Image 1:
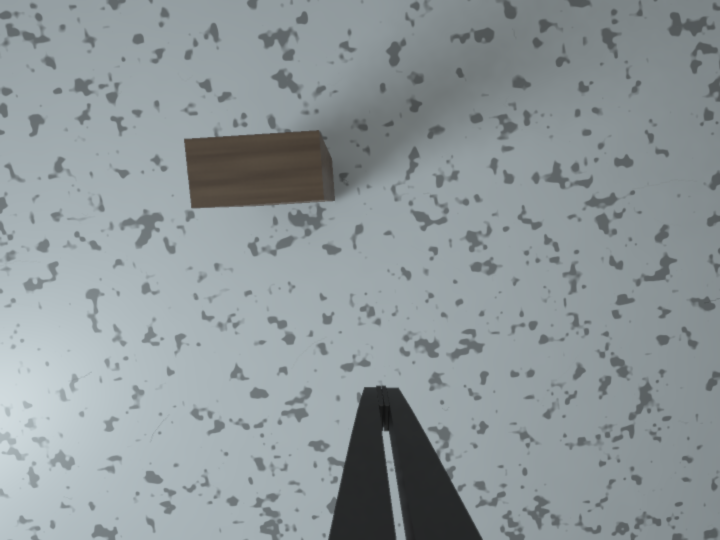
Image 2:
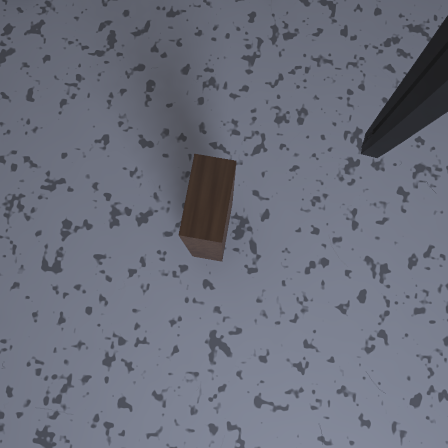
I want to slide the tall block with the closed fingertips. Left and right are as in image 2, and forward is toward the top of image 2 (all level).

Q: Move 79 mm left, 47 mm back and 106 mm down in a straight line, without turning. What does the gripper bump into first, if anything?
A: The tall block
